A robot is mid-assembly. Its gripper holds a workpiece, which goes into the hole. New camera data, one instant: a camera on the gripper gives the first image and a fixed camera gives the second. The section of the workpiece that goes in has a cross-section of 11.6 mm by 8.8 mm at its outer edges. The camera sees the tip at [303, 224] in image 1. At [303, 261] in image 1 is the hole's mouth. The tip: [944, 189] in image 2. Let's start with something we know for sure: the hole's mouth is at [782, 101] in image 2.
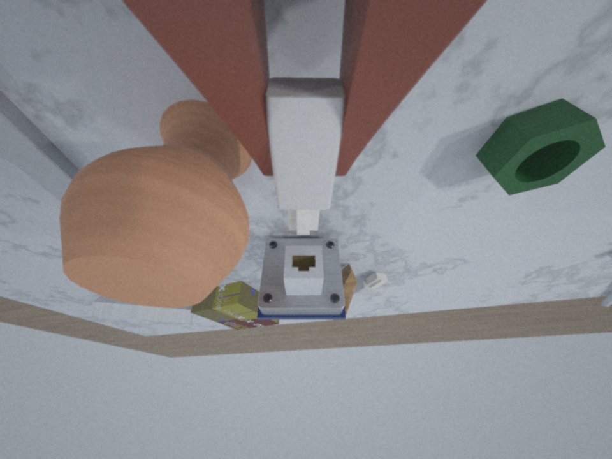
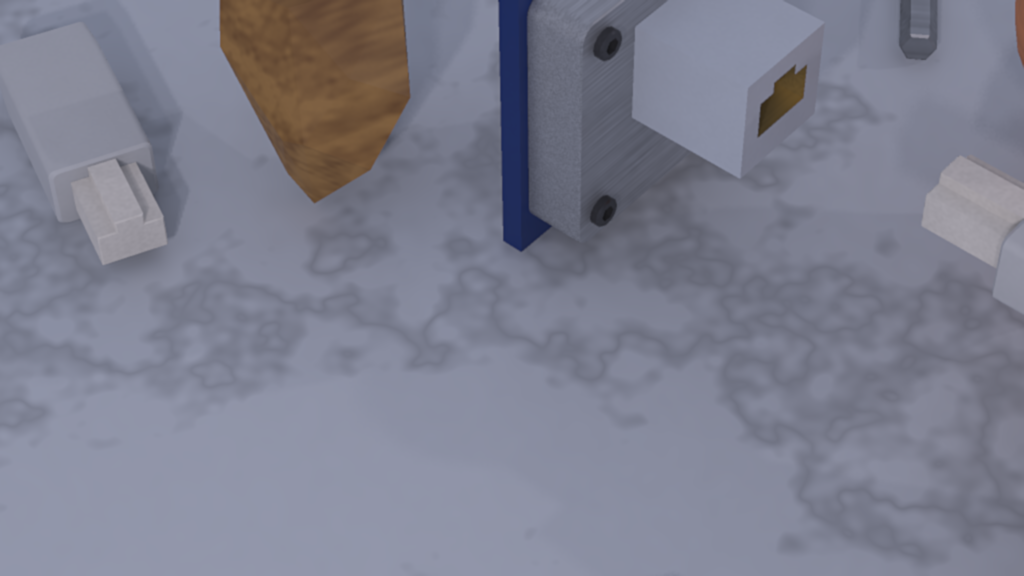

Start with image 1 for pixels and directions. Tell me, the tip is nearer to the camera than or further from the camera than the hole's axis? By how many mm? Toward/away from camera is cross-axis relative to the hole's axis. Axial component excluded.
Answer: 0.0 mm
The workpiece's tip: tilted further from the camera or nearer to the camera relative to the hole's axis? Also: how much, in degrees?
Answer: 0 deg
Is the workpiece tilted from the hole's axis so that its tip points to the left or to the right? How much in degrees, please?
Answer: 1 deg left
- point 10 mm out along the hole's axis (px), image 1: [303, 250]
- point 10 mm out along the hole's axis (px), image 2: [834, 129]
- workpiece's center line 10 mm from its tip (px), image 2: [1000, 220]
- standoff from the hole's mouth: 30.5 mm
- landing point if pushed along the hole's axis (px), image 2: [782, 101]
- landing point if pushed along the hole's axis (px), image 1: [303, 261]
